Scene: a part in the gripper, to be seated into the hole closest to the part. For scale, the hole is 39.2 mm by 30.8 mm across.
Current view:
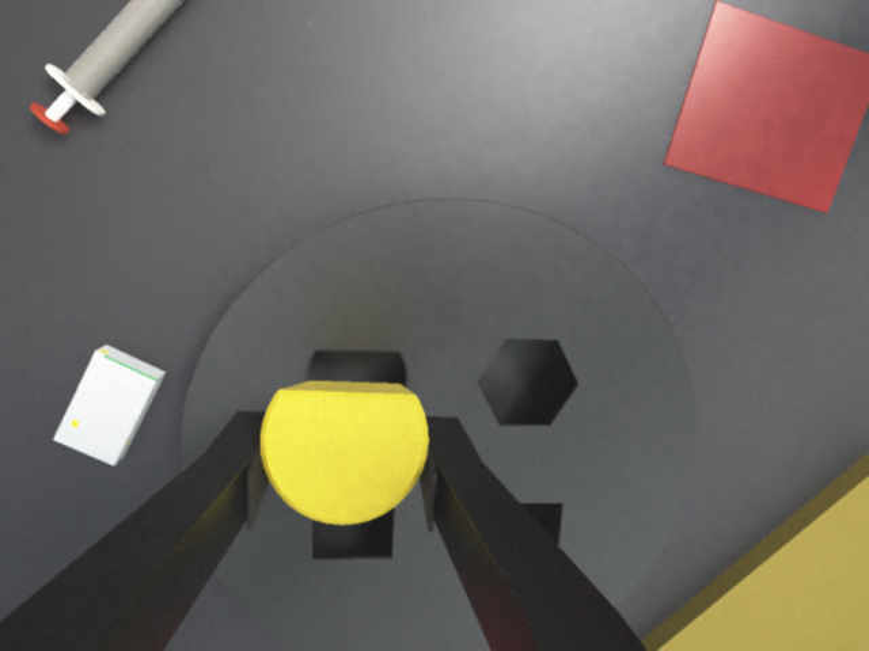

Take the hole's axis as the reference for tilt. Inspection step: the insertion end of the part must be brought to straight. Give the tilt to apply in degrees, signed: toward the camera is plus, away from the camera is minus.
15.4°

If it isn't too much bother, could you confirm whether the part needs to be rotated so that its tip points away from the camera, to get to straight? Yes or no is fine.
No

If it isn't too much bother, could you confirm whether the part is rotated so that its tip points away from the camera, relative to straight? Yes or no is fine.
Yes

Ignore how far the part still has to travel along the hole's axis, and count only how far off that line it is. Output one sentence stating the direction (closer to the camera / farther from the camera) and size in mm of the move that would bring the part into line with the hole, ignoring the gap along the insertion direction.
Move it 6 mm closer to the camera.

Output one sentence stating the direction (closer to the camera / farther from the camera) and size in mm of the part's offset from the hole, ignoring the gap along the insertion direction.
The part is 6 mm farther from the camera.

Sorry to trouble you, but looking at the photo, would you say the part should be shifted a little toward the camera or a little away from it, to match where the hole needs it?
toward
